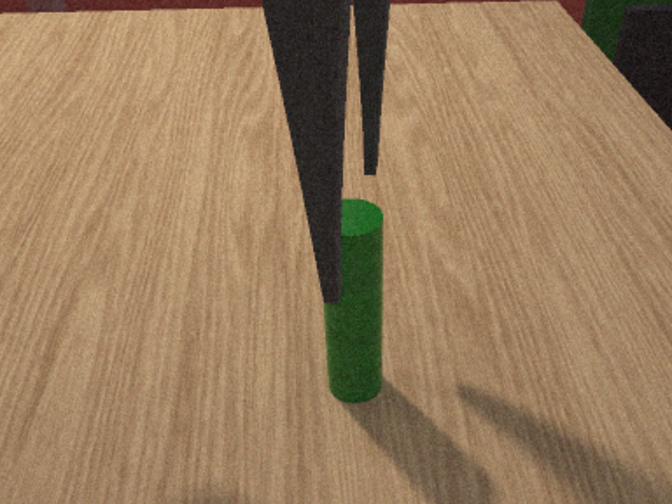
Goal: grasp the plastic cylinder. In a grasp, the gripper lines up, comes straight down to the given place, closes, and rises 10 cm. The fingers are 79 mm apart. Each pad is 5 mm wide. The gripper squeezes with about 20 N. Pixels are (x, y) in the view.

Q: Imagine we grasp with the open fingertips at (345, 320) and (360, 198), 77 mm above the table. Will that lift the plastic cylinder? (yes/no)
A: yes
